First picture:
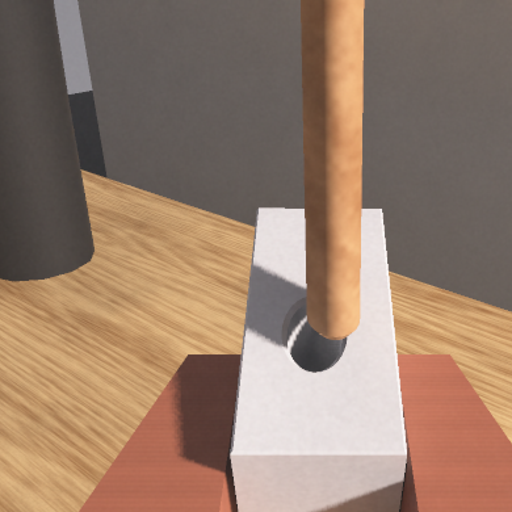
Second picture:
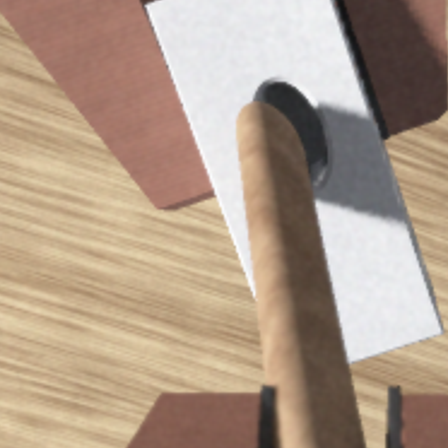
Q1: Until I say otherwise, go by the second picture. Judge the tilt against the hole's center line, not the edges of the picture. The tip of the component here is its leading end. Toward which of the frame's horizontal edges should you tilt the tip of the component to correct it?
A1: Toward the bottom edge
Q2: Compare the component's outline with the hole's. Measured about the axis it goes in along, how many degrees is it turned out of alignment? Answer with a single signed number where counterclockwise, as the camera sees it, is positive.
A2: +4 degrees
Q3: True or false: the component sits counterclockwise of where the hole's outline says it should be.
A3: True.
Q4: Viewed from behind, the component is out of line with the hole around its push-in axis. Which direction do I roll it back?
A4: Clockwise
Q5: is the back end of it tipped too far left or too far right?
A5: right
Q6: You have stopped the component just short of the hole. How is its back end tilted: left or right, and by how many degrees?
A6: Right, 7°
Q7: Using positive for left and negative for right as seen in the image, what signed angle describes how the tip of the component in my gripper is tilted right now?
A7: 7°
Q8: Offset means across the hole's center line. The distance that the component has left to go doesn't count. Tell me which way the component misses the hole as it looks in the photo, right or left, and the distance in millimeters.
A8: Left, 2.1 millimeters
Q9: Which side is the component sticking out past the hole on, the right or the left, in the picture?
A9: left
